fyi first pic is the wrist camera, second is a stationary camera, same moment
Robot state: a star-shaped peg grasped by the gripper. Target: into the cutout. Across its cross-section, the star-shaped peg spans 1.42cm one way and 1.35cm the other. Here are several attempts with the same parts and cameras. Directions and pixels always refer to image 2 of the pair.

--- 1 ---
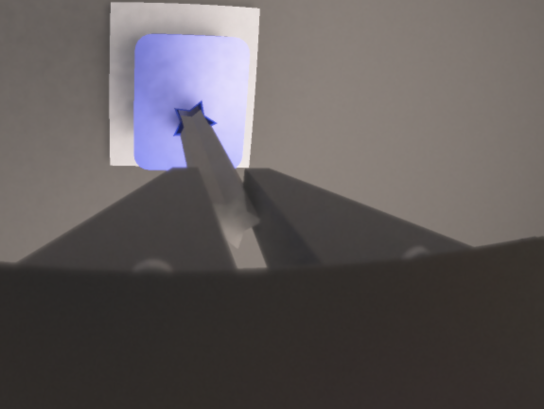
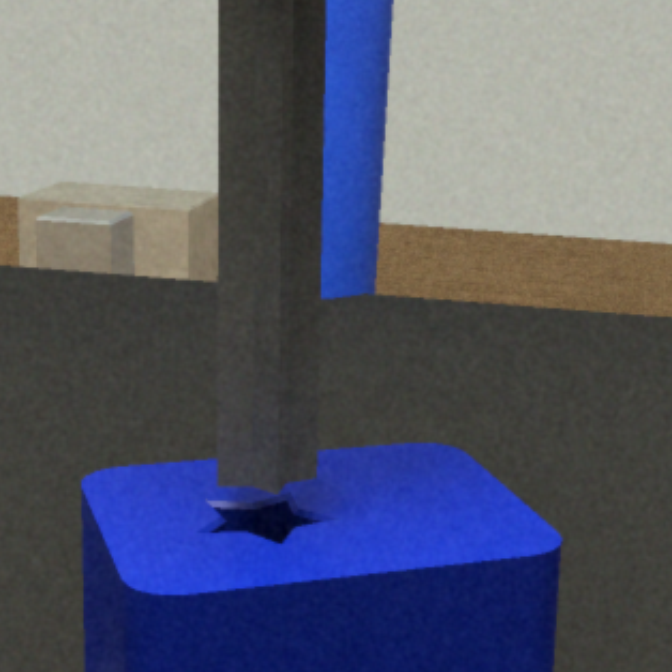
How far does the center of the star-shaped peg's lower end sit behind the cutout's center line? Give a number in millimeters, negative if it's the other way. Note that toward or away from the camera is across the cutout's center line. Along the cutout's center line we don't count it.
0.0
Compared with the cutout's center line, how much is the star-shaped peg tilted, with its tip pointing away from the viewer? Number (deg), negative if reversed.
0
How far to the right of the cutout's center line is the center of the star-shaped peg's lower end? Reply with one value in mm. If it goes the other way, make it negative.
0.0
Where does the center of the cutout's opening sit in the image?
[263, 517]
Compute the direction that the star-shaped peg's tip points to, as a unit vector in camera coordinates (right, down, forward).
[-0.05, 0.97, 0.25]

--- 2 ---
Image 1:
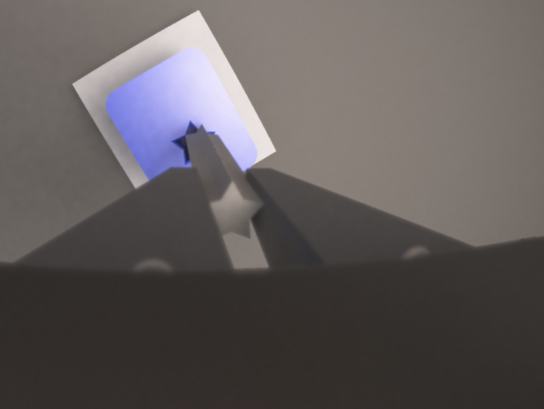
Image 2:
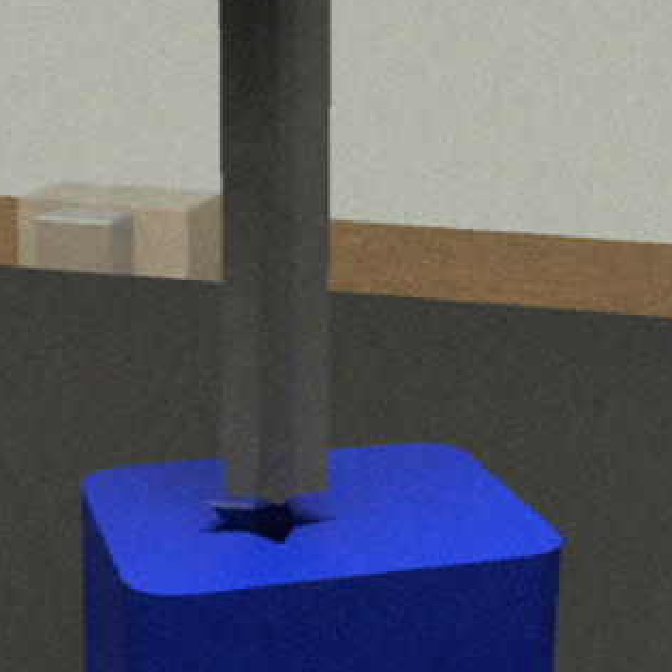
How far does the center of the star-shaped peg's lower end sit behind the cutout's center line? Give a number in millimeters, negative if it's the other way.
-3.0
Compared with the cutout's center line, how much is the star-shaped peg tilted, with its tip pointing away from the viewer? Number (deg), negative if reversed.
-3
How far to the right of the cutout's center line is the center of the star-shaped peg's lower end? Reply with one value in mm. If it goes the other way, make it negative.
+1.6
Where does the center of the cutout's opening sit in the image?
[263, 517]
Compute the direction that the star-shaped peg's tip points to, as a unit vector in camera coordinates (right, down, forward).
[-0.03, 0.98, 0.21]

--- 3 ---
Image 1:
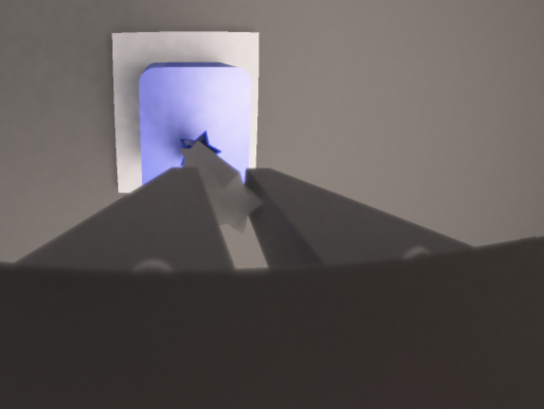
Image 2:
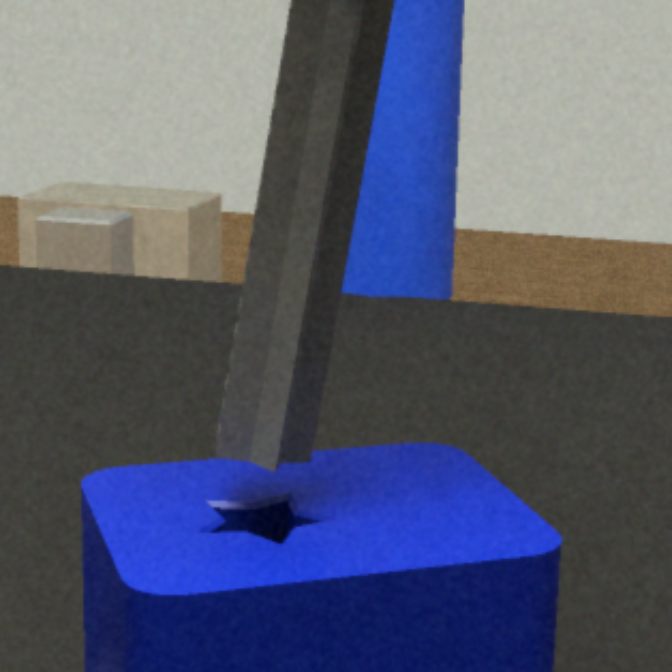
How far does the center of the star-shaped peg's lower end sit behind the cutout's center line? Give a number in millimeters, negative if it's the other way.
+2.8
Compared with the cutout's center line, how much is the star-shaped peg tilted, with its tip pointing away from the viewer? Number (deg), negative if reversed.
-2
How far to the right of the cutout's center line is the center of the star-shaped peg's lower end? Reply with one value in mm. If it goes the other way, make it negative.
-0.8
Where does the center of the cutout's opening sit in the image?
[263, 517]
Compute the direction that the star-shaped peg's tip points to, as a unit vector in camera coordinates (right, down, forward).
[-0.19, 0.96, 0.19]

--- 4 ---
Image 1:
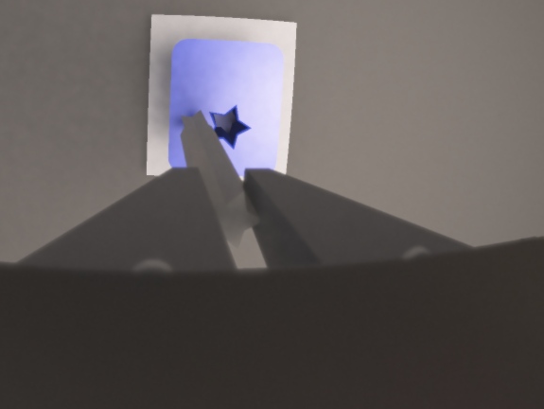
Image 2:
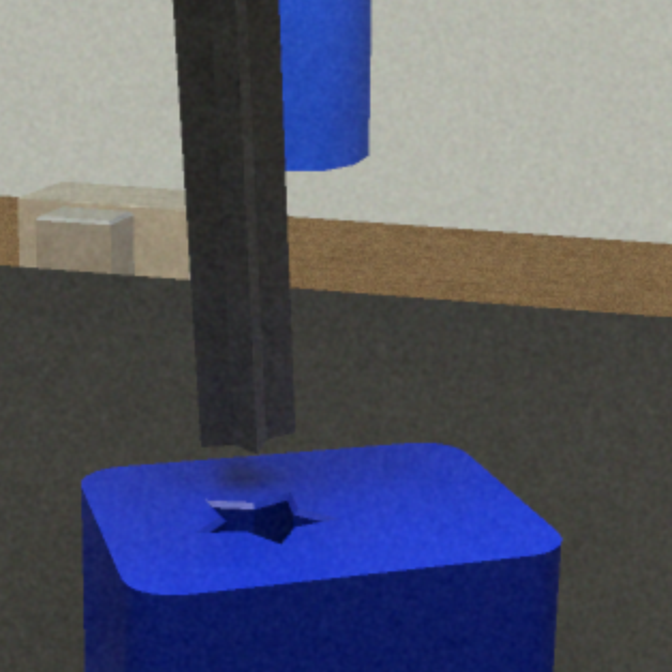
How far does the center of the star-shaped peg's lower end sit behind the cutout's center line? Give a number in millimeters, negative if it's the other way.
+14.5
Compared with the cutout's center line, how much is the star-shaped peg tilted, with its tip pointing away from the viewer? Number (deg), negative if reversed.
+8
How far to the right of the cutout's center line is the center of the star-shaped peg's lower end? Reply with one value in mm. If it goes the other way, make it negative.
-2.7
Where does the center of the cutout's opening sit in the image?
[263, 517]
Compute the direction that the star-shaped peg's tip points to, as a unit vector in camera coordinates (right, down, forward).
[-0.01, 0.92, 0.39]

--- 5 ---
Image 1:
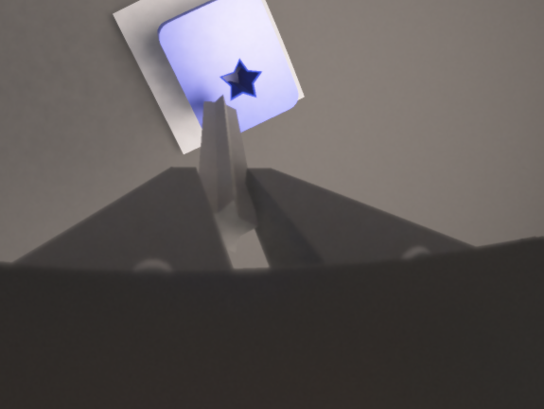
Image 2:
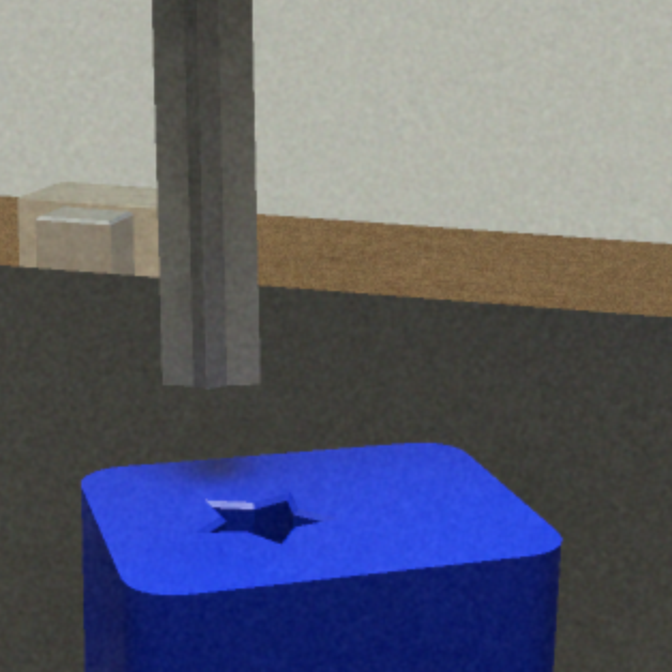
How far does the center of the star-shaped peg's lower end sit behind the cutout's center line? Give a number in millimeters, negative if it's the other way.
+15.0
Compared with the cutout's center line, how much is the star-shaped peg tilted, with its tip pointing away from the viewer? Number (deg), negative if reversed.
-9
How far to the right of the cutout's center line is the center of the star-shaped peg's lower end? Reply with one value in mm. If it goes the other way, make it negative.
-7.2
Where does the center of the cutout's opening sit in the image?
[263, 517]
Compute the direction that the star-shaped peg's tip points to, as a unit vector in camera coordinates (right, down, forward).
[0.01, 0.99, 0.11]

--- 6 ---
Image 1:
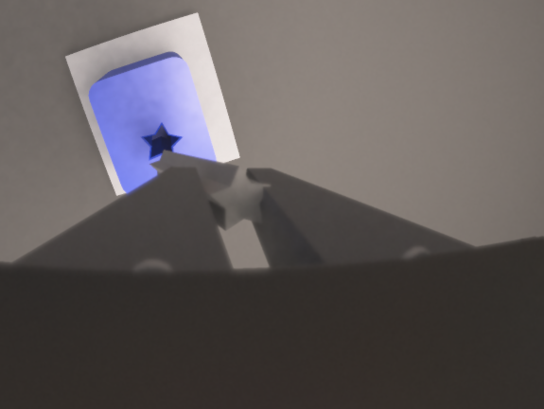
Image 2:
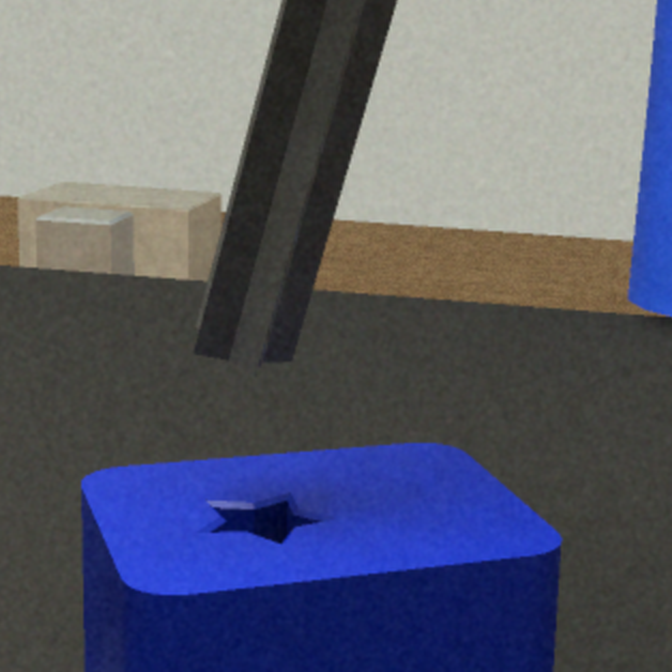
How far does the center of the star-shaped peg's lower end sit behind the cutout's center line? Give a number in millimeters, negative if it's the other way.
-1.3
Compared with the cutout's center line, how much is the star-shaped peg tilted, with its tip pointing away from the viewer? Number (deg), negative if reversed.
+11
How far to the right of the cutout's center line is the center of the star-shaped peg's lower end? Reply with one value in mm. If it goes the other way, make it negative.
-3.6
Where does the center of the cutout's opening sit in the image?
[263, 517]
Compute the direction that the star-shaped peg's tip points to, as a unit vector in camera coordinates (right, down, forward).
[-0.30, 0.88, 0.38]
